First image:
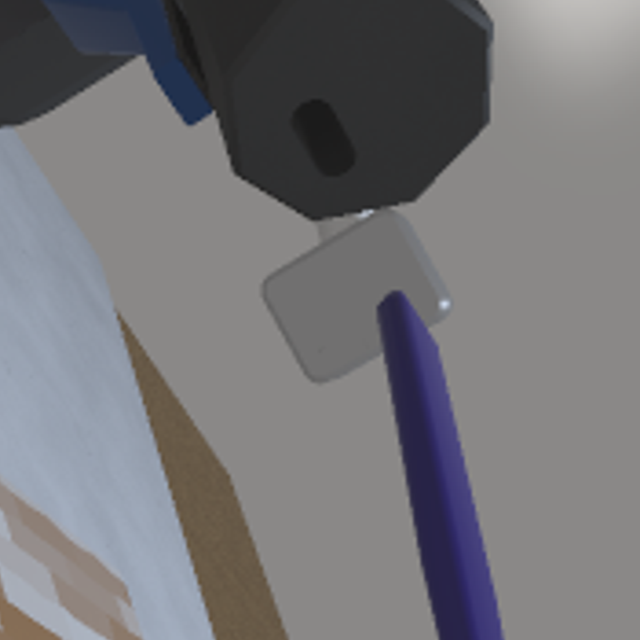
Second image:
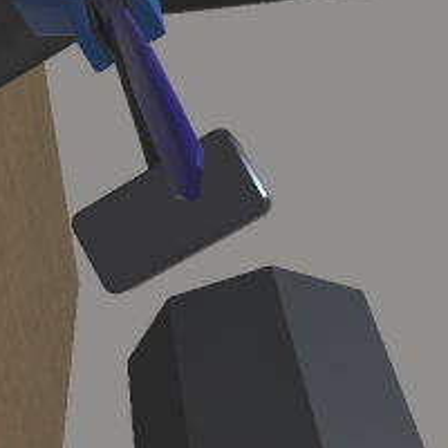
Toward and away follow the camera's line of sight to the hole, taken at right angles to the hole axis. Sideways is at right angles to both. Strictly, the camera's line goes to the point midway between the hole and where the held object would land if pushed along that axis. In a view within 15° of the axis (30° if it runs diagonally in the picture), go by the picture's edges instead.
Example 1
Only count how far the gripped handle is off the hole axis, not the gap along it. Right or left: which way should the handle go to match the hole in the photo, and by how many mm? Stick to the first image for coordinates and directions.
Left, 0.9 mm
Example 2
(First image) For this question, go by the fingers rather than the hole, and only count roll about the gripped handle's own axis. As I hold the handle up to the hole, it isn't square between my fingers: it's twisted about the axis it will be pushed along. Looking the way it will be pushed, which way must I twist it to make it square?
Clockwise
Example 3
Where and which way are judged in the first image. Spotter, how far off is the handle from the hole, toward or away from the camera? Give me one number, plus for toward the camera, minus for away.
-9.7 mm
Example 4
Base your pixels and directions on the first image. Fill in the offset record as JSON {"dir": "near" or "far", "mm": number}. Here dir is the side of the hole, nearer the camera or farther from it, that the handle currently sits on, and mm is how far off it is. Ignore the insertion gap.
{"dir": "far", "mm": 9.7}
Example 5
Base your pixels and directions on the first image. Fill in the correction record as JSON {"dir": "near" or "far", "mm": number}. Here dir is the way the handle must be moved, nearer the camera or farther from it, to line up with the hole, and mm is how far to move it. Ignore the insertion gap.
{"dir": "near", "mm": 9.7}
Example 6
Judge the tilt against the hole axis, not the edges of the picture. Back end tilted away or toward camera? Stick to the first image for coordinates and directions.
toward
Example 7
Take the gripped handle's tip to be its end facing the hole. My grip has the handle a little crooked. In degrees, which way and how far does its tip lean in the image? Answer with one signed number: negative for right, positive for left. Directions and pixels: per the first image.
-7°
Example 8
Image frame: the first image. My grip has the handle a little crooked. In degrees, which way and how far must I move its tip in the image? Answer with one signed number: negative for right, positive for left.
7°
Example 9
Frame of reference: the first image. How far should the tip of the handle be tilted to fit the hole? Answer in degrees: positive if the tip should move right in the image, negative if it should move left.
-7°
